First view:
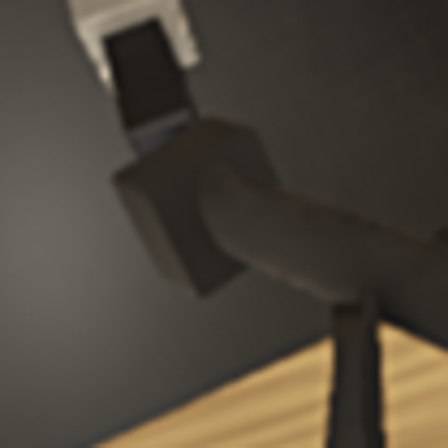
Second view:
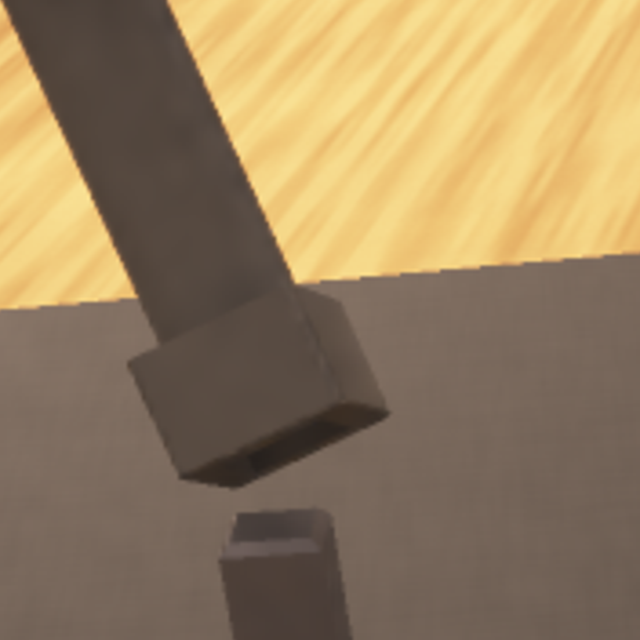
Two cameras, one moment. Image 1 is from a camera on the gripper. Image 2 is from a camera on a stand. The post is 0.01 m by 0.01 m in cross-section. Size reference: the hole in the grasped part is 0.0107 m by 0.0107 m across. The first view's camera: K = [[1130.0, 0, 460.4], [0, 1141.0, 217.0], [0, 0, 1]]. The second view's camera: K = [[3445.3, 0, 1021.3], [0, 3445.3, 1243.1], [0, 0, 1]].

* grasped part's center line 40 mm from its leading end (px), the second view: [108, 54]
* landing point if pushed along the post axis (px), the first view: [176, 161]
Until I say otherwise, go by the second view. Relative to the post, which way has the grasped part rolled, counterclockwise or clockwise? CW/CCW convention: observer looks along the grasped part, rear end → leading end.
clockwise
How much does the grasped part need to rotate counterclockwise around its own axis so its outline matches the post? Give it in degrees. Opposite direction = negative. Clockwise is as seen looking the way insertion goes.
3
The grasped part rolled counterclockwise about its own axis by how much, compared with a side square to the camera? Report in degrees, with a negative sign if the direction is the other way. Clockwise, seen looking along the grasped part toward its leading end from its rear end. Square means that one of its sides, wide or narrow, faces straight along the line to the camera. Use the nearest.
-14
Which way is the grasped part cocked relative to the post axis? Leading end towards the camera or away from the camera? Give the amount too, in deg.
towards, 30 degrees
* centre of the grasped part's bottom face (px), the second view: [288, 447]
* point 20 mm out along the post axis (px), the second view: [238, 324]
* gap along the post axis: 7.7 mm
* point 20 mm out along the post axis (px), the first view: [198, 244]
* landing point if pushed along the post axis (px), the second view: [301, 523]
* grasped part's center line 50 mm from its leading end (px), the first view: [394, 280]
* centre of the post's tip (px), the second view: [273, 525]
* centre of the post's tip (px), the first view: [170, 149]
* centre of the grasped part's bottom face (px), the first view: [187, 196]
